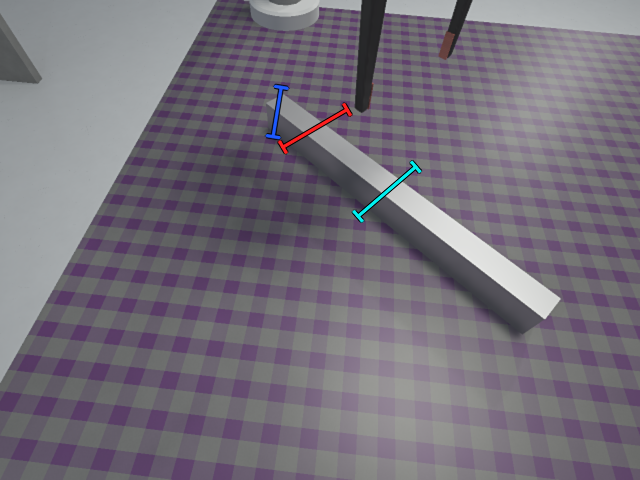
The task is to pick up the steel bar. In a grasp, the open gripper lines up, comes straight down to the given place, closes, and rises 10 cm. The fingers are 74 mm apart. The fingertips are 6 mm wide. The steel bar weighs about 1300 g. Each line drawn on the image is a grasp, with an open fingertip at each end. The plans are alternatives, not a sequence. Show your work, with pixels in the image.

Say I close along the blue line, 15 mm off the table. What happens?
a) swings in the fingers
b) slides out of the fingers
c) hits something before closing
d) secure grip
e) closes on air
Open fingertips: (273, 136) and (281, 87)
Way in: clear.
The fingers overlap it by 13 mm from their tips.
They meet a corner or a slope.
That's too steep for friction to hold.
Answer: b

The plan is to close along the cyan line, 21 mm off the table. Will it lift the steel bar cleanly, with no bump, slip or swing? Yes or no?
Open fingertips: (358, 216) and (415, 166)
Way in: clear.
The fingers overlap it by 7 mm from their tips.
Width at the pads: 20 mm
Once gripped, the pads press on it head-on.
Weight: about 1300 g
Center of mass: (384, 195), 2 mm horizontally from the middle of where it's gripped
The pads can hold that.
Answer: Yes
